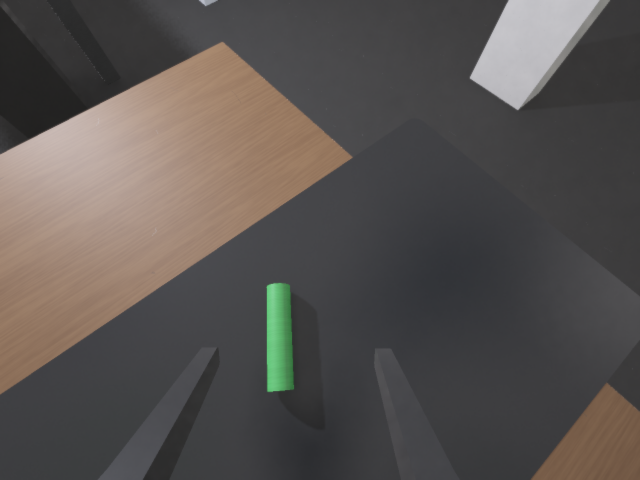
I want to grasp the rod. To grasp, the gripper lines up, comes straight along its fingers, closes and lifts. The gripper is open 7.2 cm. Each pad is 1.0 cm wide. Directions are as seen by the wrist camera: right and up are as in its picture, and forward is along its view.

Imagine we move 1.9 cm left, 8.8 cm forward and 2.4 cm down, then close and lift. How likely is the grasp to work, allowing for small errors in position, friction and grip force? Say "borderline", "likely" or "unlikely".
likely
